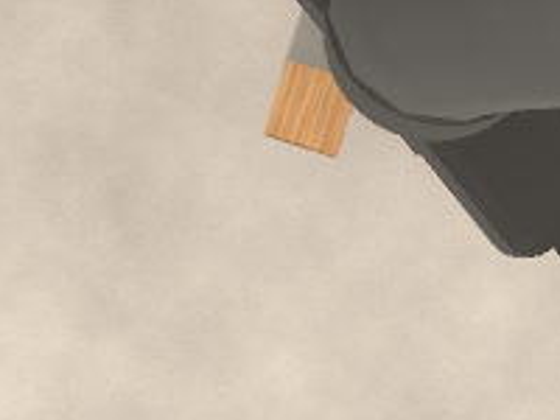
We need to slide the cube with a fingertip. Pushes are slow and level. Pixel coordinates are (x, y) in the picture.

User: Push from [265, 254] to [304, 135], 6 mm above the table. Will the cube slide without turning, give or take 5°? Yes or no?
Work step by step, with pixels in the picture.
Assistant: In the picture, it goes mostly up.
The center of mass is at [312, 110].
The push's line passes through the center of mass.
Pushing up, through the center of mass, slides it with almost no turn.
Answer: Yes
